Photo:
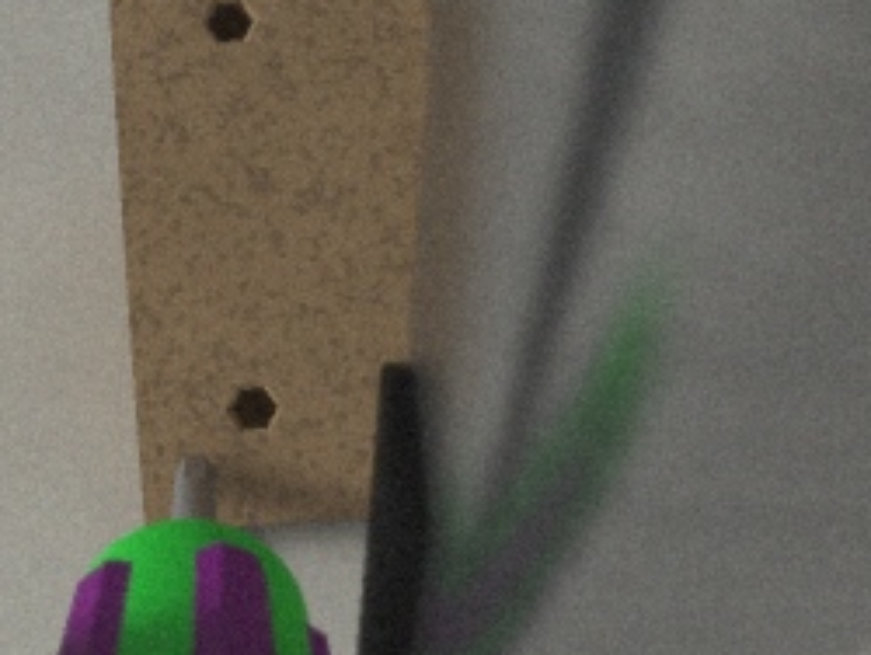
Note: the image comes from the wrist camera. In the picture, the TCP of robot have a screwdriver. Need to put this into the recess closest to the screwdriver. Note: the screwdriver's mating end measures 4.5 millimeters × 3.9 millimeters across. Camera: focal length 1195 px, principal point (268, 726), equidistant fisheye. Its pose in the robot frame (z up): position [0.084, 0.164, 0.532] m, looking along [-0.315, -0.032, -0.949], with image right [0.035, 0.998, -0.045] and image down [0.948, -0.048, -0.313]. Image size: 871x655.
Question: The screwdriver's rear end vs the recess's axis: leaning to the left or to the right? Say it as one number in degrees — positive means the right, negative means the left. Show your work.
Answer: Leading end at (196, 471)
30 mm back along its center line: (191, 564)
If it were straight, that would be at (170, 513)
The difference has a component of 19.7 px to the right
At about 11.62 px/mm, that's 19.7 / 11.62 = 1.7 mm
Its rear end leans asin(1.7 / 30) = 3° that way, so its leading end points to the left
=> 3

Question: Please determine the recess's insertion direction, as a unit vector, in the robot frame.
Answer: [-0.61, 0.00, -0.80]

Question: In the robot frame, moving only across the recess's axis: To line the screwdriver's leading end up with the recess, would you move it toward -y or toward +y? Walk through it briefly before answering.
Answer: Move to the right ≈ 6.4 mm, along [0.04, 1.00, -0.04]
Move toward the bottom of the picture ≈ -6.8 mm, along [0.79, -0.06, -0.61]
y: 6.4 × 1.0 + -6.8 × -0.06 = 6.8 mm
=> +y

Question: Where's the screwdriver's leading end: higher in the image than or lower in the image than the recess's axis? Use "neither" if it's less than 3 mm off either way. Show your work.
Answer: Leading end at (196, 471), recess at (254, 409)
Gap along the axis ≈ 0.5 mm
Pushed straight in, it lands at (196, 471)
Its miss has a component of 61.3 px toward the bottom of the picture
Scale that way ≈ 9.02 px/mm
Offset = 61.3 / 9.02 = 6.8 mm
=> lower

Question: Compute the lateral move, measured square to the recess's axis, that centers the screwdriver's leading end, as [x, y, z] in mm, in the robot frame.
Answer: [-5.1, 6.7, 3.9]

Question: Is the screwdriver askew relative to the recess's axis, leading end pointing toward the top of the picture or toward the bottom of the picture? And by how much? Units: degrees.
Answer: 9 deg up

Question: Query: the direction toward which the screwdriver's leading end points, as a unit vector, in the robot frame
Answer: [-0.72, -0.05, -0.69]
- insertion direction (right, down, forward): [0.01, -0.33, 0.95]
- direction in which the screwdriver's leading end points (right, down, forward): [-0.04, -0.47, 0.88]
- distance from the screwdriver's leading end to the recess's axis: 9.3 mm
